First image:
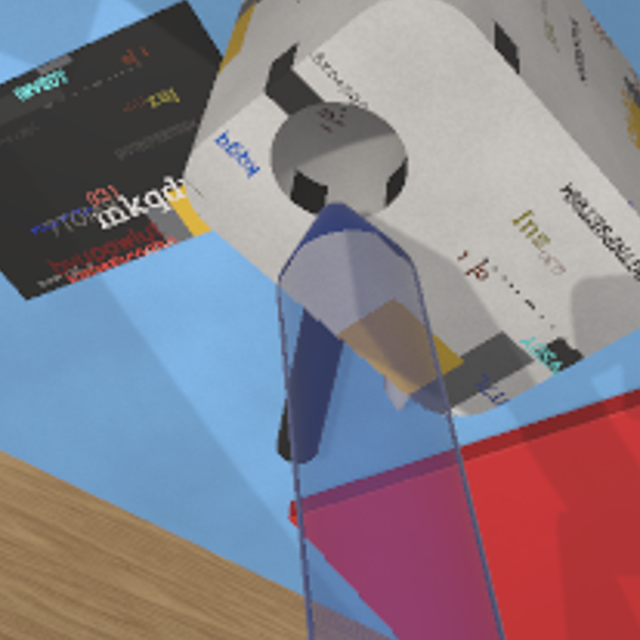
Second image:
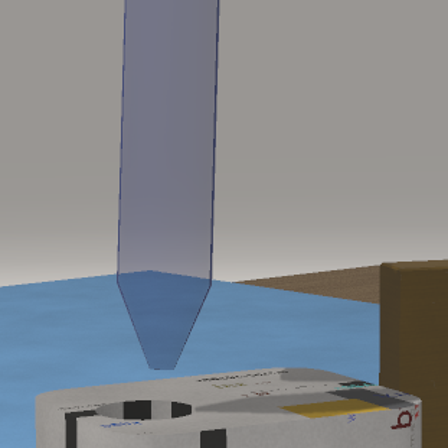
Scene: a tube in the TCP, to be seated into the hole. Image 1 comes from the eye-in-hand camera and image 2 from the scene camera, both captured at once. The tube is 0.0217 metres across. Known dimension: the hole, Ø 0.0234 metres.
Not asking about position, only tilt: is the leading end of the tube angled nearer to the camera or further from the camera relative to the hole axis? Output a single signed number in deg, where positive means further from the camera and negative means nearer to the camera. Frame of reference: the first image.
+2
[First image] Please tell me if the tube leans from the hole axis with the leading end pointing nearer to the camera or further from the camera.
Further
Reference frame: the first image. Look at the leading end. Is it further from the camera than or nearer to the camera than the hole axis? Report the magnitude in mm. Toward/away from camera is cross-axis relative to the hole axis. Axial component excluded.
4 mm further
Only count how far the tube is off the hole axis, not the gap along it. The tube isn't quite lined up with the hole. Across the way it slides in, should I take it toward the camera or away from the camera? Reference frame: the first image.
toward
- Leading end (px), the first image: [336, 215]
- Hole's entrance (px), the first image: [339, 163]
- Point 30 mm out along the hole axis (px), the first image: [321, 274]
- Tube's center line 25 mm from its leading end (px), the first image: [351, 311]
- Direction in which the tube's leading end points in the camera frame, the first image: [-0.16, -0.67, 0.72]
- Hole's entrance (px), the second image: [145, 410]
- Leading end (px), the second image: [161, 369]
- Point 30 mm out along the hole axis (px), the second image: [143, 280]
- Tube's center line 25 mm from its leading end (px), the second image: [164, 260]
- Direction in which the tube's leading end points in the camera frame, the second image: [-0.03, 1.00, -0.01]
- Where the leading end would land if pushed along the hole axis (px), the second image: [162, 410]
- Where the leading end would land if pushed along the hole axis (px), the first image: [341, 183]
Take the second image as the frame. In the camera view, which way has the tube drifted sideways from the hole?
To the right
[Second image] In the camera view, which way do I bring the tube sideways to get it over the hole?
To the left
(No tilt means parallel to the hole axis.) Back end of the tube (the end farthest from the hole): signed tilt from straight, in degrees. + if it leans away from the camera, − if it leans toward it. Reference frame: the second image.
10°
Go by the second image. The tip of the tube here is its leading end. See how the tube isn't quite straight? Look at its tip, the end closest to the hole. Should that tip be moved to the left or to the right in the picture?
Right
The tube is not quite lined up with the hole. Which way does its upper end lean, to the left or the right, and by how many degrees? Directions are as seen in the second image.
To the right, 2°
